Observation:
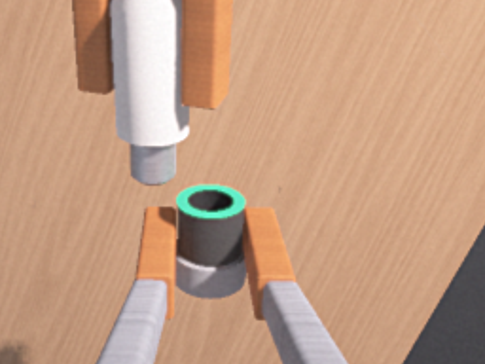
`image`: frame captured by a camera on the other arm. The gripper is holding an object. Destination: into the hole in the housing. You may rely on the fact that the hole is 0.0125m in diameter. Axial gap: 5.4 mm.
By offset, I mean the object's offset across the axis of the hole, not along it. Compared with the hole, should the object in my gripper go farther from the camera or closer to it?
It should go closer to the camera.

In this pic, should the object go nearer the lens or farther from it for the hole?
Nearer

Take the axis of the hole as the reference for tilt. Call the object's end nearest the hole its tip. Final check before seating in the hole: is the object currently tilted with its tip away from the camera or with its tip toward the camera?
It is tilted with its tip 3° away from the camera.

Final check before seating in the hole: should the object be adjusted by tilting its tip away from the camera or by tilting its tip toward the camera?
It should be adjusted by tilting its tip 3° toward the camera.
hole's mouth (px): (210, 200)
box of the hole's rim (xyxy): [187, 189, 234, 212]
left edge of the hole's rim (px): (187, 200)
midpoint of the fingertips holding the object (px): (152, 92)
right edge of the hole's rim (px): (234, 200)
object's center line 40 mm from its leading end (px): (151, 30)
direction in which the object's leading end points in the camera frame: [0.00, 0.90, 0.43]
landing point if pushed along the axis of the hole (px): (153, 196)
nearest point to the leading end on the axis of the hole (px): (211, 182)
